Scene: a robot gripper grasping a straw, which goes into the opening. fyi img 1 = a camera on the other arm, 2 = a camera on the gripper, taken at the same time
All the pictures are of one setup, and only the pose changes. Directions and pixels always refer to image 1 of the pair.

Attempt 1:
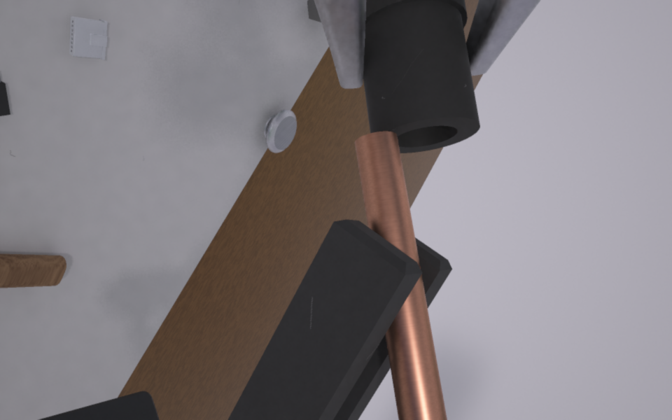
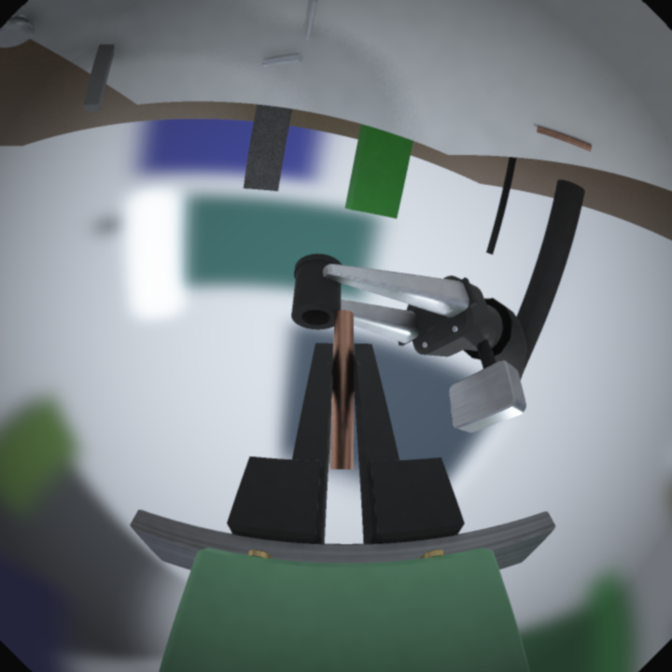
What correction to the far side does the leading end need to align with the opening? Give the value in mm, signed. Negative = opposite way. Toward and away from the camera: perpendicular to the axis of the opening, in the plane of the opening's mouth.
12
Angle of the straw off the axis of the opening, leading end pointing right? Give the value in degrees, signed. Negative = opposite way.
-2
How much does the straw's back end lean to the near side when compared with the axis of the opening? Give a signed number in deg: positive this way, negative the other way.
0
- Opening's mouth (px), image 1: [424, 137]
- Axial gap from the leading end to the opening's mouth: 2 mm

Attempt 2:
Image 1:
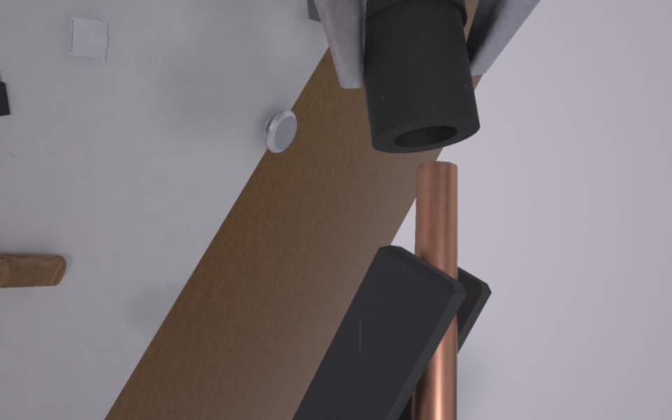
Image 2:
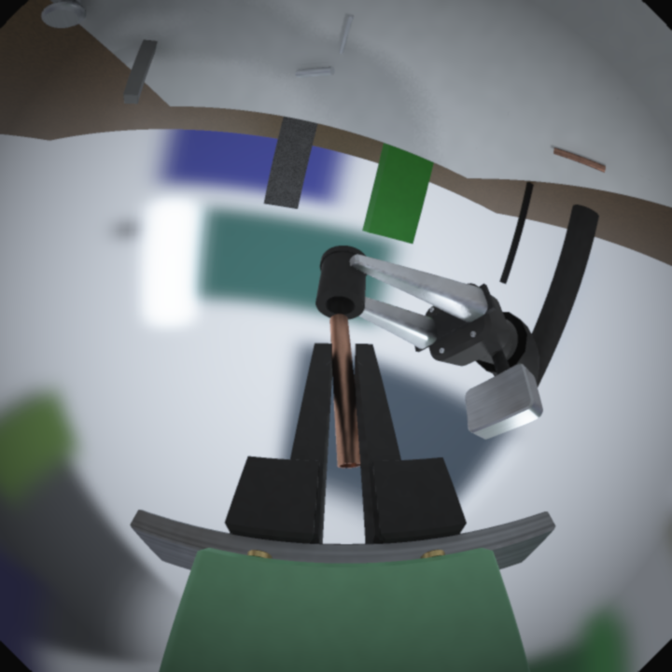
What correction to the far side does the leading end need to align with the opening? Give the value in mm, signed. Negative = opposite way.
1
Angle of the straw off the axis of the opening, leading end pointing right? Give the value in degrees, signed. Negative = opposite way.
9
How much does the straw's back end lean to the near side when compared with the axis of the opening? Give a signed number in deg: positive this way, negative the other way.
6
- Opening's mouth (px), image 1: [424, 137]
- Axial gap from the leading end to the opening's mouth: 9 mm

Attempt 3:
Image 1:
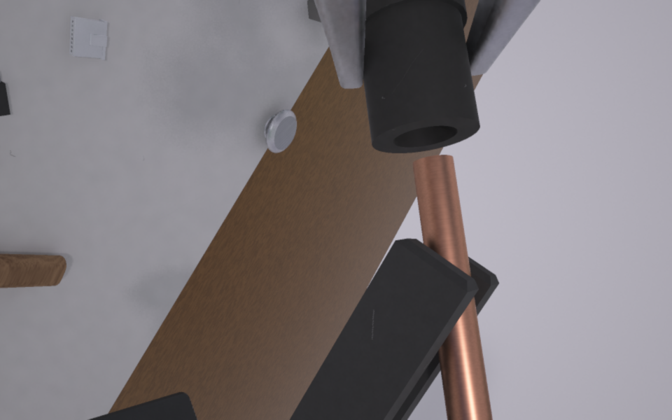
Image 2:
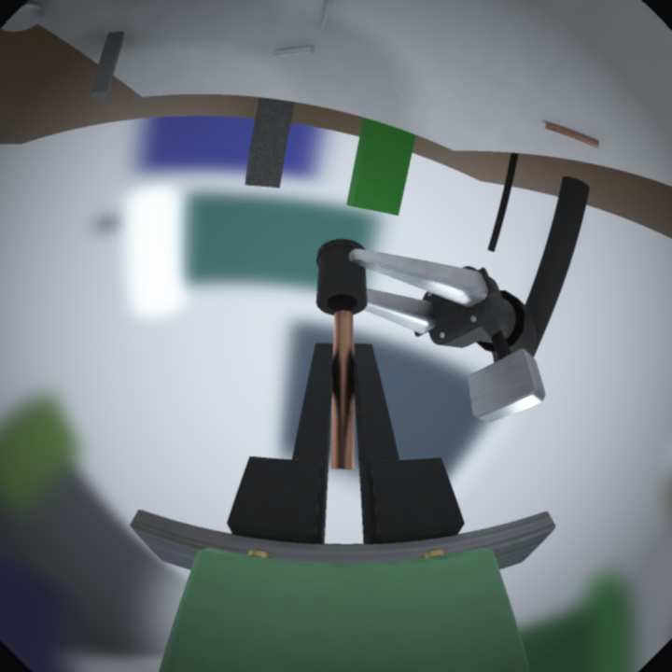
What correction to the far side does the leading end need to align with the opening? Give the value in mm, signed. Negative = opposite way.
2
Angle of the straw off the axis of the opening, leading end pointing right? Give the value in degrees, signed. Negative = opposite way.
0
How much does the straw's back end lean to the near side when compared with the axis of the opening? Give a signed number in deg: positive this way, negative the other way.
0
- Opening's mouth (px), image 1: [424, 137]
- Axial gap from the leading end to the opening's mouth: 7 mm

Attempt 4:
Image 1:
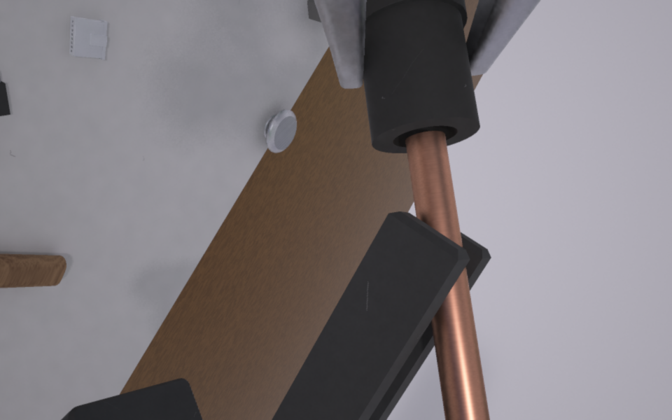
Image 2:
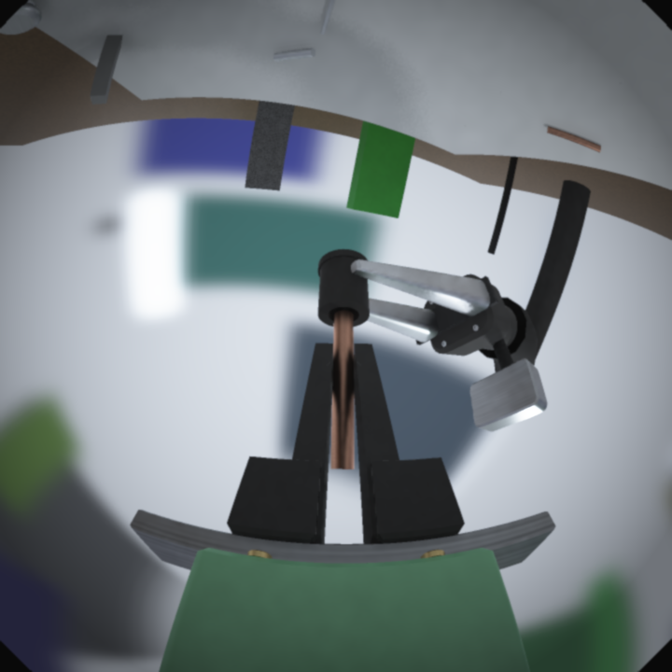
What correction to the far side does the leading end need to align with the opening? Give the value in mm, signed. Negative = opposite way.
0
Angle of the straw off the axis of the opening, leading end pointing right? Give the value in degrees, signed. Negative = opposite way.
0
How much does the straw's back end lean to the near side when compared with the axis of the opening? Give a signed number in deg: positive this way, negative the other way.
0
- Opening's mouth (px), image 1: [424, 137]
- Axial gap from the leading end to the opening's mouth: 0 mm

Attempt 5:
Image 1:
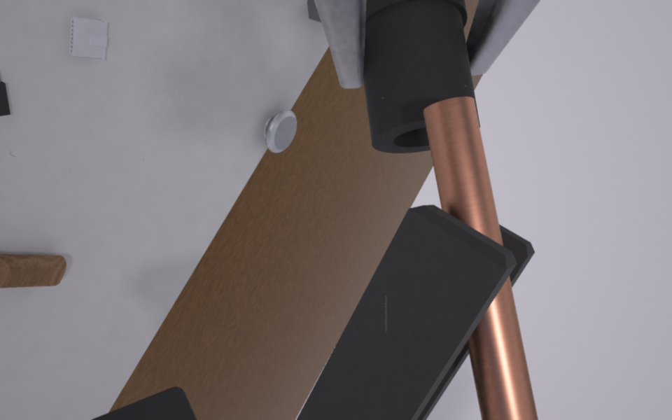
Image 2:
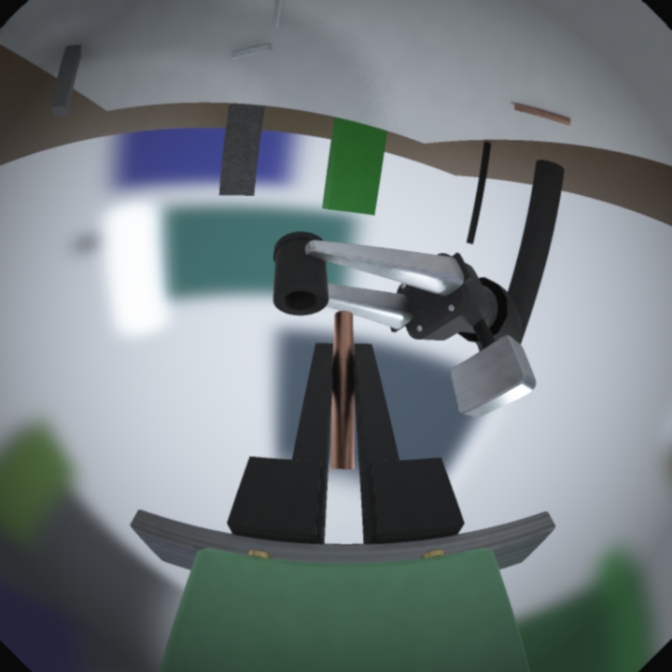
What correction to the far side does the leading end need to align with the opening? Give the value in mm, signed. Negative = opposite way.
26
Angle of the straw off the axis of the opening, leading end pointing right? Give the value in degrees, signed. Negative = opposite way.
-2
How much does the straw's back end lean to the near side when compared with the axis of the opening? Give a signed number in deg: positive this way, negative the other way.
-5
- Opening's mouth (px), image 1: [424, 137]
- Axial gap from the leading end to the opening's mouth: 2 mm

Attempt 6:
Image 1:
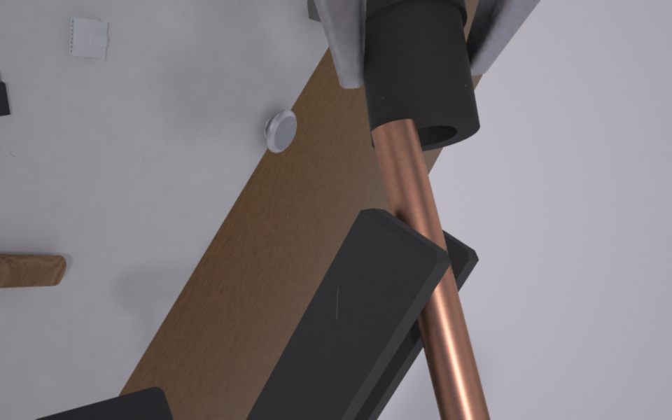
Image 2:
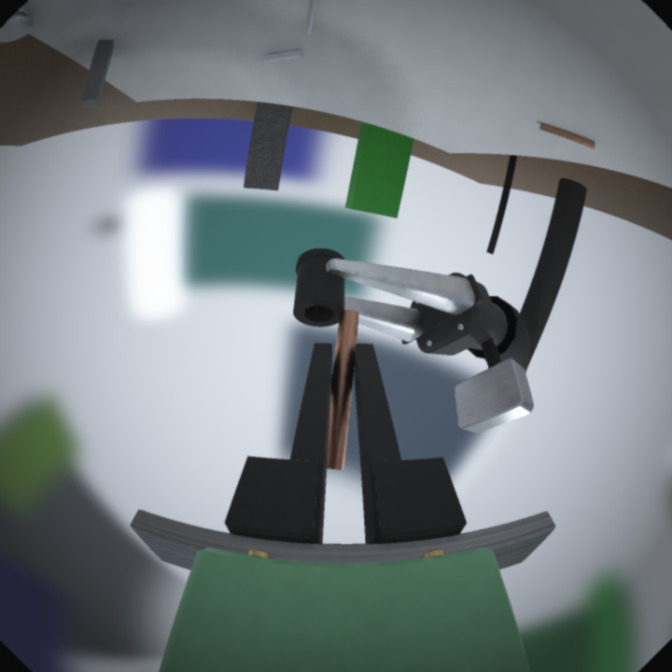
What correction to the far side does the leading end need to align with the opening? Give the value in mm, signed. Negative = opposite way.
15
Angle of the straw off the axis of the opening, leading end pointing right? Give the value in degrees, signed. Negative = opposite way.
-6
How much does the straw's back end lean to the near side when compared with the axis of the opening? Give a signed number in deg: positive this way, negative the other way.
-4
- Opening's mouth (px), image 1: [424, 137]
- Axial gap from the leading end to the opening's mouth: 1 mm
